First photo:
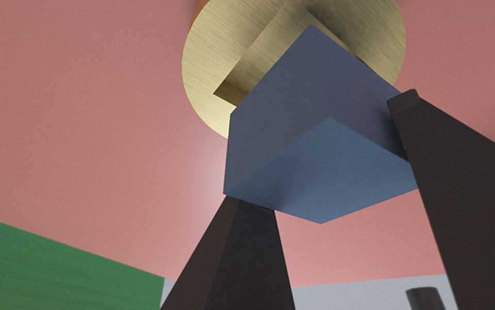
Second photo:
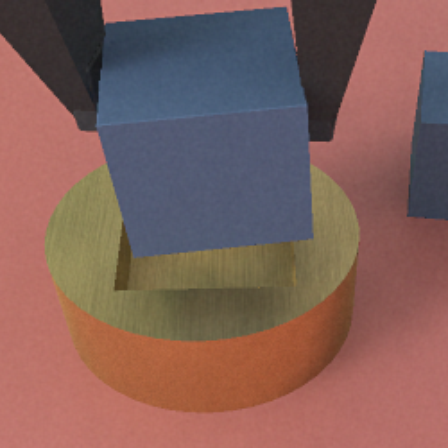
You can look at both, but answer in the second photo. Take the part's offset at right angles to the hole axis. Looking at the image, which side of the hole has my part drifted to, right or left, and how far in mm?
Right, 4.2 mm
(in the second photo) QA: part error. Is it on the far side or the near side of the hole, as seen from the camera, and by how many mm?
Near side, 3.5 mm
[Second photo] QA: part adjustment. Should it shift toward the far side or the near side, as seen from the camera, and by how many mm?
Far side, 3.5 mm
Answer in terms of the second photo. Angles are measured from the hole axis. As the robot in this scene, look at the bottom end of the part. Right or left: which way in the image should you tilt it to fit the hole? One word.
left
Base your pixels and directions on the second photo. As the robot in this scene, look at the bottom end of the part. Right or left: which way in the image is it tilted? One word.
right
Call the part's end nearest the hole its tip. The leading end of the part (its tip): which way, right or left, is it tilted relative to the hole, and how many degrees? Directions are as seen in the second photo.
Right, 3°
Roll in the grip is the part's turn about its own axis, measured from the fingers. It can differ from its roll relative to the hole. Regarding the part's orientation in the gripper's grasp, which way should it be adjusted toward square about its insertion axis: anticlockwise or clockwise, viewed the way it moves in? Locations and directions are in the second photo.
Clockwise
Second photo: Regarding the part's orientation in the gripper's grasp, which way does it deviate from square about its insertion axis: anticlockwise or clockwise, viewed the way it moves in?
Anticlockwise
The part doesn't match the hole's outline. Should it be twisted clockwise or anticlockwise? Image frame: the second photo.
clockwise
